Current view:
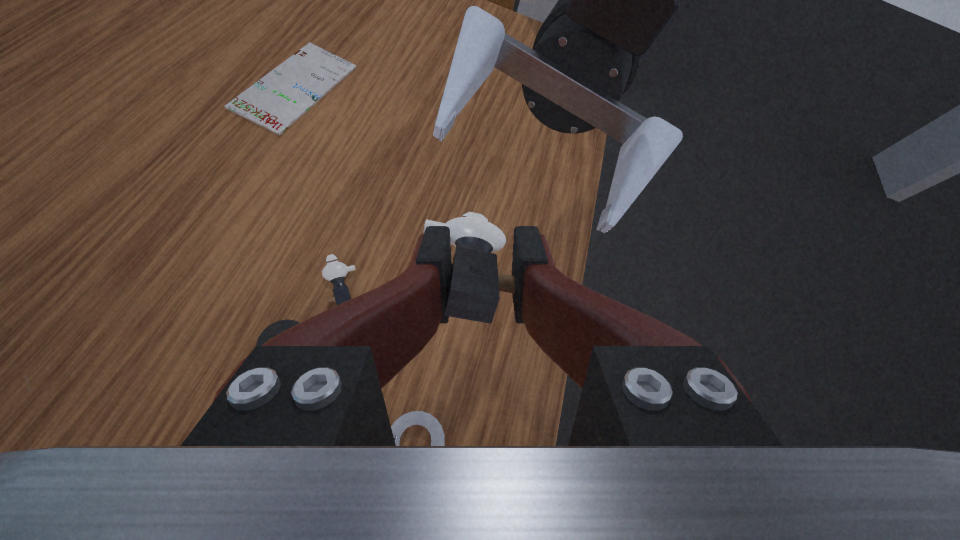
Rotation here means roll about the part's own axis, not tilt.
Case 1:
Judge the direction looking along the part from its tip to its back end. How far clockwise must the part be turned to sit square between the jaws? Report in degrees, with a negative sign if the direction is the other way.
13

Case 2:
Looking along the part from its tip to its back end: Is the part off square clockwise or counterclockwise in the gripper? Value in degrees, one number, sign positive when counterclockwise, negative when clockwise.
13

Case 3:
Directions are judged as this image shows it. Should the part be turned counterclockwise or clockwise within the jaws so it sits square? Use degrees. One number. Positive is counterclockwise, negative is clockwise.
13

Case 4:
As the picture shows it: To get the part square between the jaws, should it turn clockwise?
no
